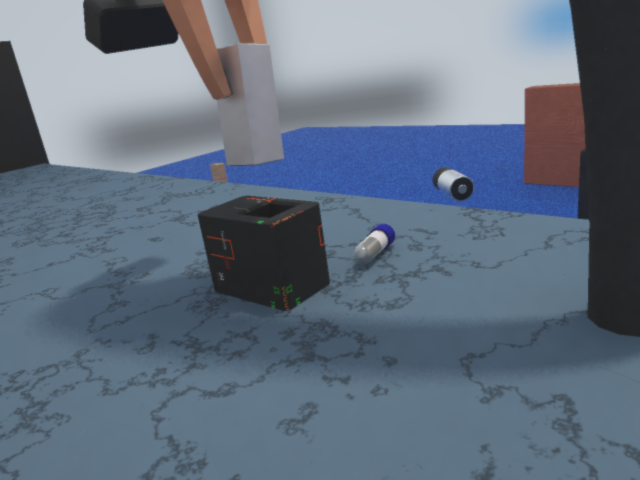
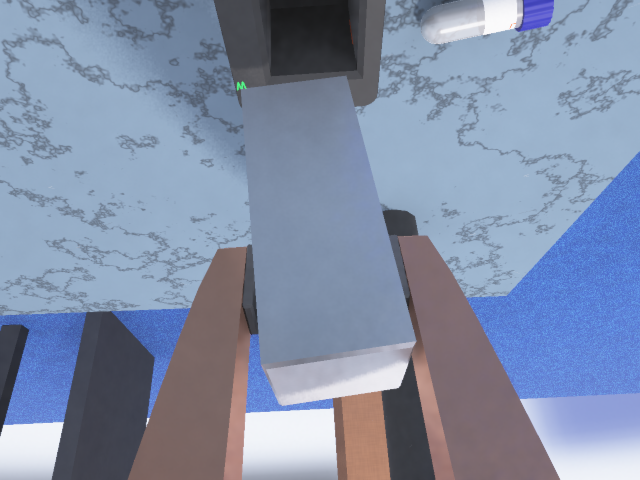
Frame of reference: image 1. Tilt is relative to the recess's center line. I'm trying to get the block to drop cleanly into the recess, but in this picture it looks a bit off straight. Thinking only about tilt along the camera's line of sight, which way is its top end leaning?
Away from the camera
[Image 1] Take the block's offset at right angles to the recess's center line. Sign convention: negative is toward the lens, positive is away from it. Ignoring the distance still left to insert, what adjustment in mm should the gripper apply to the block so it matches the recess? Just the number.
4.1
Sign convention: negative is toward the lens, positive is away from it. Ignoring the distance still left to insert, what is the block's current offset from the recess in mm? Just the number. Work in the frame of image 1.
-4.1
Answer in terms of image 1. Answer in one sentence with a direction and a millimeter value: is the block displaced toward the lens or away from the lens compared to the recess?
It is displaced 4.1 mm toward the lens.
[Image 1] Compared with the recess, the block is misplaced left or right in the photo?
Left
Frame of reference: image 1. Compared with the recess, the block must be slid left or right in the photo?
Right
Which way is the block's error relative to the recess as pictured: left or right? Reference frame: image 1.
Left
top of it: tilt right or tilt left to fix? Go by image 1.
left
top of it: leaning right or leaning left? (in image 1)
right
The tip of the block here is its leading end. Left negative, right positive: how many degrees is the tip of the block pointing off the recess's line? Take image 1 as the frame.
-2°
